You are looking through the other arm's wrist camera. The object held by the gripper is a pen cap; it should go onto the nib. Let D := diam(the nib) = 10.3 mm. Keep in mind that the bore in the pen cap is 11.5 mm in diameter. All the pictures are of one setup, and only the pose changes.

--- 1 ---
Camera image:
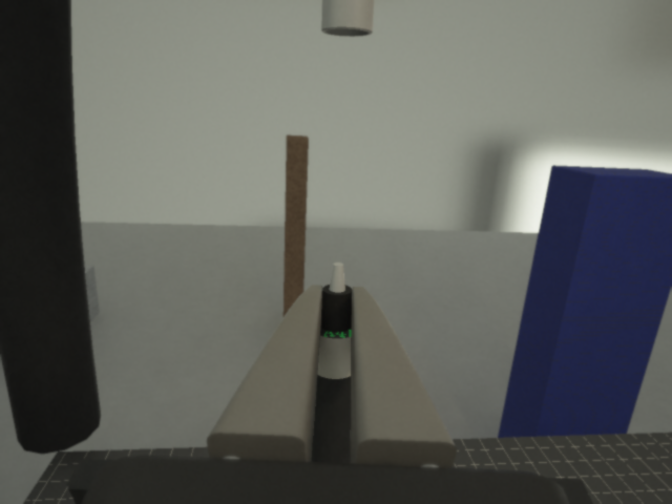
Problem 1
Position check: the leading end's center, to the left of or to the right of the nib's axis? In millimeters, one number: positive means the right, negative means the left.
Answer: -0.1

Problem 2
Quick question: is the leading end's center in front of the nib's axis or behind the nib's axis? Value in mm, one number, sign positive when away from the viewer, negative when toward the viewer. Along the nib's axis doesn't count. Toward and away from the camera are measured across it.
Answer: -2.1

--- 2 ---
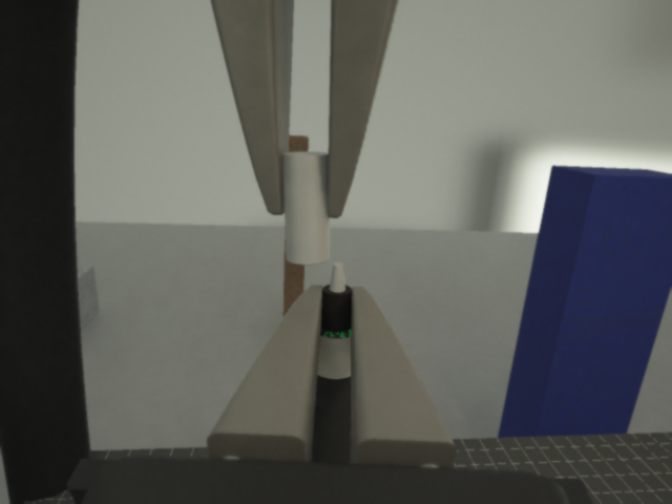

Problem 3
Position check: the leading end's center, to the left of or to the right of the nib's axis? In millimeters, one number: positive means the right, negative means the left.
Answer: -9.4

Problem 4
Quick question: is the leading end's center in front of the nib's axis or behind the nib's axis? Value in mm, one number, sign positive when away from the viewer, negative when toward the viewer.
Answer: -0.3
